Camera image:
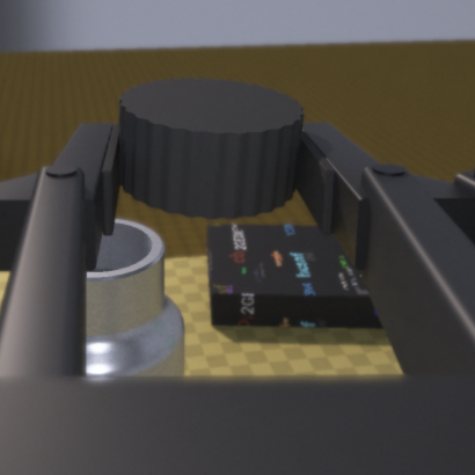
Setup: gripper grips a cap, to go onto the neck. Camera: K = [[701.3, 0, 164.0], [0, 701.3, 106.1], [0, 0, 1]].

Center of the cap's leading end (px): (205, 179)
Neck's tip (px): (97, 245)
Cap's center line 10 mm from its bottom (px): (209, 131)
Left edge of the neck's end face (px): (32, 245)
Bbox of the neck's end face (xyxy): [31, 218, 161, 277]
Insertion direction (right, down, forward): [0.00, 0.96, 0.27]
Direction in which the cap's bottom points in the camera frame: [-0.05, 0.95, 0.30]
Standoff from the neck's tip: 17.9 mm
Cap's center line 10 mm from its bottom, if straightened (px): (206, 130)
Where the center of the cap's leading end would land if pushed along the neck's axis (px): (204, 261)
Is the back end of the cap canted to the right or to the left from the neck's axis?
Right
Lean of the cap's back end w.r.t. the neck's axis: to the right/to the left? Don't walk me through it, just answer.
Right
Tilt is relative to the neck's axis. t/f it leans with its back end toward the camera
true
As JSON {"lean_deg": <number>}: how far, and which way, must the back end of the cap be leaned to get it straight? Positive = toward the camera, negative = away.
{"lean_deg": -2}
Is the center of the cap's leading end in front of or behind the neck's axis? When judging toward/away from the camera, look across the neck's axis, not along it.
In front
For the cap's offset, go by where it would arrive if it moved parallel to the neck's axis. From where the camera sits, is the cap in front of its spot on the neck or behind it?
in front
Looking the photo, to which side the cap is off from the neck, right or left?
Right
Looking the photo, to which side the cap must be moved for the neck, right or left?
Left
